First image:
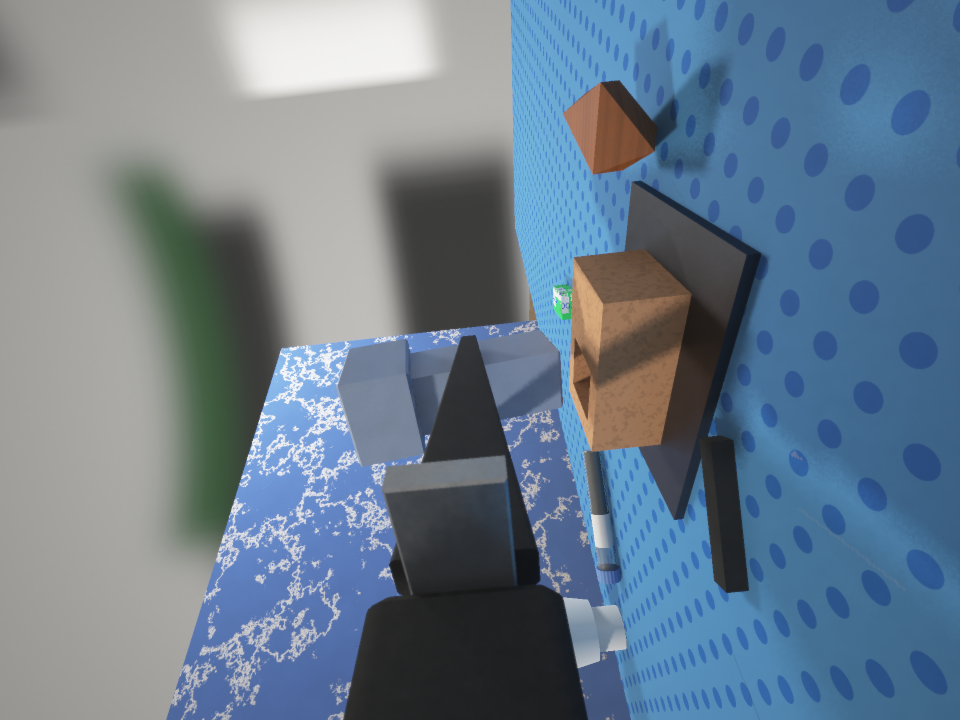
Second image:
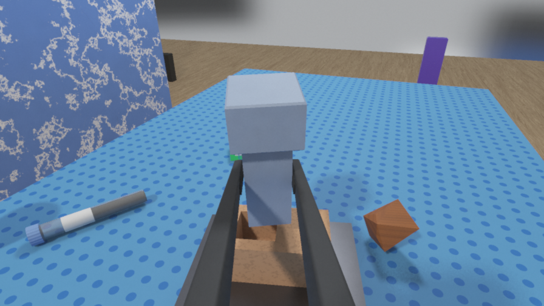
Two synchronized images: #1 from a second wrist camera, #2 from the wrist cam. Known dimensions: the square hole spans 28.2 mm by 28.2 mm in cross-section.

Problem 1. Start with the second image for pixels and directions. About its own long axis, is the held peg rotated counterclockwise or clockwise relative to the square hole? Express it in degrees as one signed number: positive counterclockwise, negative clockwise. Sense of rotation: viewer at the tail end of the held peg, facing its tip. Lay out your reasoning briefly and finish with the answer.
Across its tip, its midline runs from (250,212) to (286,209)
Matched to the square hole, that would run from (250,209) to (286,212)
So it's rolled about 10° counterclockwise
So: 10

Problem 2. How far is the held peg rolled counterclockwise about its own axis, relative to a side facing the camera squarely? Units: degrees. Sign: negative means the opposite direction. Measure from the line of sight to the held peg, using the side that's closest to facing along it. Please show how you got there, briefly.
Across its tip, its midline runs from (250,212) to (286,209)
Square to the camera, that would run from (250,211) to (286,210)
So it's rolled about 2° counterclockwise
So: 2

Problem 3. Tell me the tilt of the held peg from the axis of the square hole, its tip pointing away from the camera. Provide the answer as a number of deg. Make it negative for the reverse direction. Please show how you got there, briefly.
Tip at (268,211)
50 mm back along its center line: (266,151)
If it were straight, that would be at (267,145)
The difference has a component of 5.1 px towards the camera
At about 0.79 px/mm, that's 5.1 / 0.79 = 6.5 mm
Its tail end leans asin(6.5 / 50) = 7° that way, so its tip points away from the camera
So: 7

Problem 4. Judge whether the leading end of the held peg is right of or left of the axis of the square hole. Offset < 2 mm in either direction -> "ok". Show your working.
Tip at (268,211), square hole at (256,225)
Gap along the axis ≈ 13.3 mm
Pushed straight in, it lands at (268,226)
Its miss has a component of 11.9 px right
Scale that way ≈ 1.43 px/mm
Offset = 11.9 / 1.43 = 8.3 mm
So: Right

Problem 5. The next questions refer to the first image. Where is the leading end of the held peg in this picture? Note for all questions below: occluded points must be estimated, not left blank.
(552,366)

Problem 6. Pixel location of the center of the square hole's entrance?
(581,378)

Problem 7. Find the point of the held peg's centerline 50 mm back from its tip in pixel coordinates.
(443,387)

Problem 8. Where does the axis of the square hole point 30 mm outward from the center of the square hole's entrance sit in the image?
(516,385)

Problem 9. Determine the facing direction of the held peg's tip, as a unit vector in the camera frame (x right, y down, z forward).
[0.98, -0.18, 0.09]

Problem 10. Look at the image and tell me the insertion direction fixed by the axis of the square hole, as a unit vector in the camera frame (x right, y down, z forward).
[0.99, -0.11, -0.01]

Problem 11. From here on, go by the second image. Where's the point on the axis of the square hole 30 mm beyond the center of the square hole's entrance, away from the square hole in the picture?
(255,190)

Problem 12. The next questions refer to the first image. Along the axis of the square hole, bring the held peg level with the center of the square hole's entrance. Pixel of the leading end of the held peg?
(581,363)

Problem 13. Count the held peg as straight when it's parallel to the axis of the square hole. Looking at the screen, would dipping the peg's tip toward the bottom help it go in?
Yes

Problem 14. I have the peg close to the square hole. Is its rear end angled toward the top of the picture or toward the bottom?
Bottom
